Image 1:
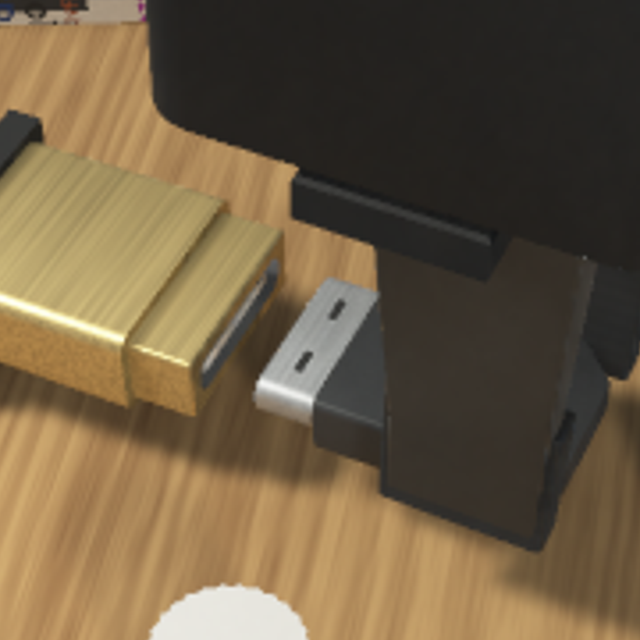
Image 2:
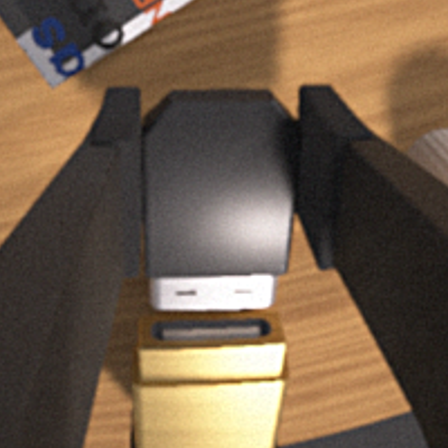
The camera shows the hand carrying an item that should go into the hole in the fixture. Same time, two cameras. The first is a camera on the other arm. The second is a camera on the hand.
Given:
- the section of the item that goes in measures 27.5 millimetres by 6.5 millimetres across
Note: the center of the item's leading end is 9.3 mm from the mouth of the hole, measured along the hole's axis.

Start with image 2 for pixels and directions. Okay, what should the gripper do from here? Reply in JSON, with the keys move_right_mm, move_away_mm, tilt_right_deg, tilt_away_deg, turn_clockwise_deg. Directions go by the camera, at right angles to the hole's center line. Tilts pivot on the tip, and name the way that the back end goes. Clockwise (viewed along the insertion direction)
{"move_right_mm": 0.0, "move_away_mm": -0.1, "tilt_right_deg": 0, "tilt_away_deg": 0, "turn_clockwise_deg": 0}
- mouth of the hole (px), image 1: (240,323)
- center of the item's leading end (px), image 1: (293,340)
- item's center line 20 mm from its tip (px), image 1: (410,379)
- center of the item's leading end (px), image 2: (213,299)
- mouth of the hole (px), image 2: (211,329)
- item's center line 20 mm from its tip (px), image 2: (217,225)
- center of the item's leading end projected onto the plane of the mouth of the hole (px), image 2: (211,329)
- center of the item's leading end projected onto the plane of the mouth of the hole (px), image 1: (240,323)
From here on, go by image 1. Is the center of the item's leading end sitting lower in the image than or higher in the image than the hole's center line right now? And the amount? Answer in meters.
0.000 m
